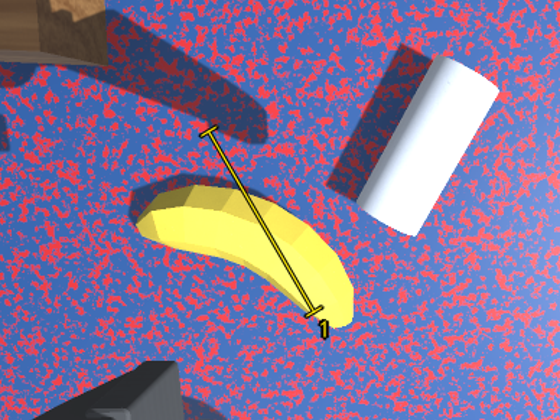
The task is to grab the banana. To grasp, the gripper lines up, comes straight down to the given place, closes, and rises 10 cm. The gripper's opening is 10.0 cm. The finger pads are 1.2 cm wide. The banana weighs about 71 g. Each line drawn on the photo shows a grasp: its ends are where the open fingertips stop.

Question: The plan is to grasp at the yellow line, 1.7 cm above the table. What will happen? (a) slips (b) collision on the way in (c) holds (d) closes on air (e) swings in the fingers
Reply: b
